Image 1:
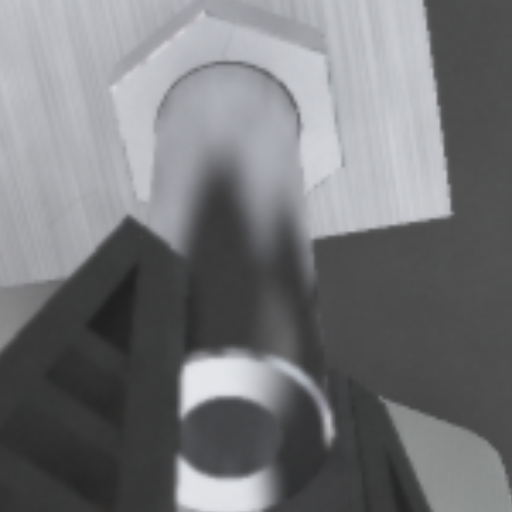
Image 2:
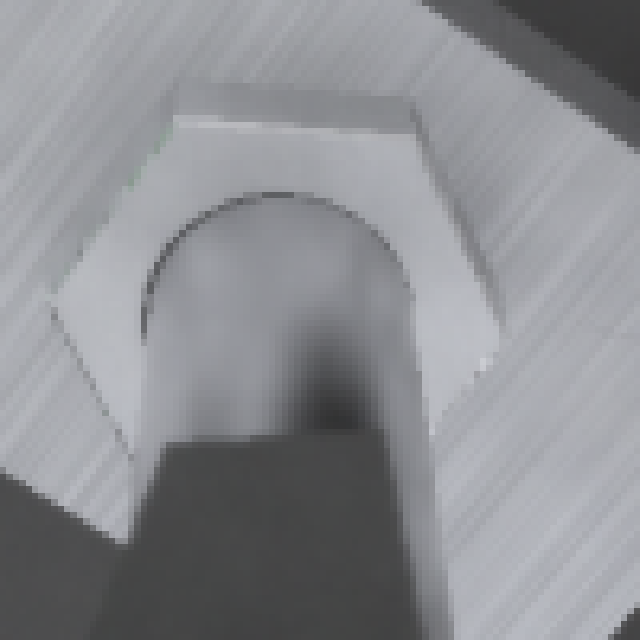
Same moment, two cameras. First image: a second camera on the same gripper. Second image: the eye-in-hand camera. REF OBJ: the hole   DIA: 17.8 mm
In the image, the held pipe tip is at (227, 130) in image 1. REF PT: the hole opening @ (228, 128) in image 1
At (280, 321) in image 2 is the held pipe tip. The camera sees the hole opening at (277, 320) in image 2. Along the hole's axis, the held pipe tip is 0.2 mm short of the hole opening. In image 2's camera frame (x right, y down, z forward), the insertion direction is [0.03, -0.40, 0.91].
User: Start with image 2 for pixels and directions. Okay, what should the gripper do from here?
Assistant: It's lined up and straight, so slide it straight in.
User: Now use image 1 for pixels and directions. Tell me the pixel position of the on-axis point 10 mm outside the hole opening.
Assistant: (228, 164)
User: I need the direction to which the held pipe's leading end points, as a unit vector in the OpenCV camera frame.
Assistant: [0.05, -0.41, 0.91]
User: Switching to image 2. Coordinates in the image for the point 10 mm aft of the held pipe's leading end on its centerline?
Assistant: (282, 386)
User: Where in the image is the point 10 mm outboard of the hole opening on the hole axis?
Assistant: (279, 385)
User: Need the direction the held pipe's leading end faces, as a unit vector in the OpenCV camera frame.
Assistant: [0.04, -0.40, 0.91]
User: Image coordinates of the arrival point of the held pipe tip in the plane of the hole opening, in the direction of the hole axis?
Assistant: (280, 320)
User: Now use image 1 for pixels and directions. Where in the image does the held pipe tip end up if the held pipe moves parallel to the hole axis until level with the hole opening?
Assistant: (227, 129)
